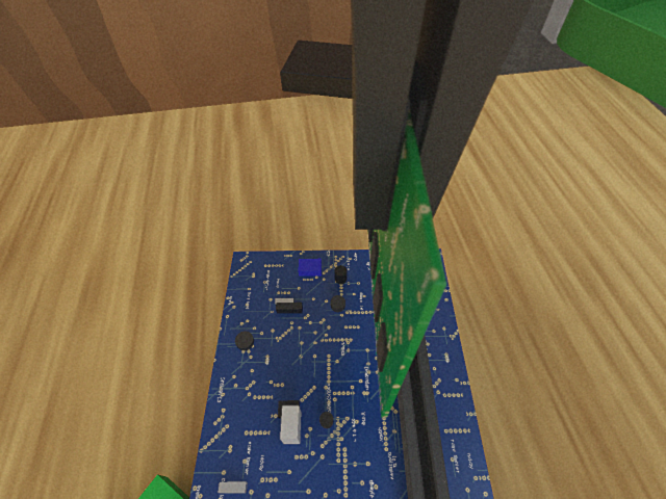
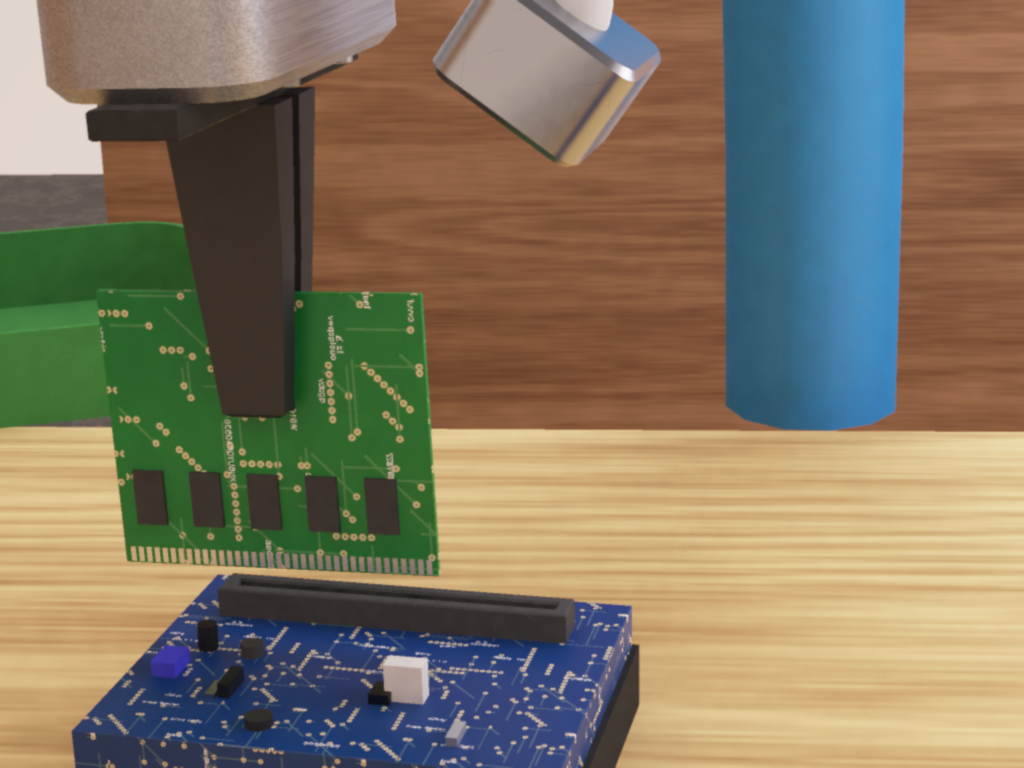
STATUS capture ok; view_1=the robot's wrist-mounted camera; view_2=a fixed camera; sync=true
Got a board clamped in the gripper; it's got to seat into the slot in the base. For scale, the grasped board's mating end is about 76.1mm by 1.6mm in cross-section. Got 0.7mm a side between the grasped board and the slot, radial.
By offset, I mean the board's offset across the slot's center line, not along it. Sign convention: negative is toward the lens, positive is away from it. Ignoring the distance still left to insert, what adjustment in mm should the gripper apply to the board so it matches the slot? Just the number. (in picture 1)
-17.8

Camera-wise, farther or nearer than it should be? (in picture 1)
Farther

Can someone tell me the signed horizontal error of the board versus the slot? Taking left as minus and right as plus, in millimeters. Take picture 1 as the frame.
-18.8 mm

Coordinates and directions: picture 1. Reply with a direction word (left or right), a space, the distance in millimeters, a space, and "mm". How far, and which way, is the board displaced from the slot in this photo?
left 18.8 mm

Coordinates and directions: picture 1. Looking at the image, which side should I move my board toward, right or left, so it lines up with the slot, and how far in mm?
Right, 18.8 mm

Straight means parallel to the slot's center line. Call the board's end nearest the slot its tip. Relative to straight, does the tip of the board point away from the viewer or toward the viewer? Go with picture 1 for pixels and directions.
toward

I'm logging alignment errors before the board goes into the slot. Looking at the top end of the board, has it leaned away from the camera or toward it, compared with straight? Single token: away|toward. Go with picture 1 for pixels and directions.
away
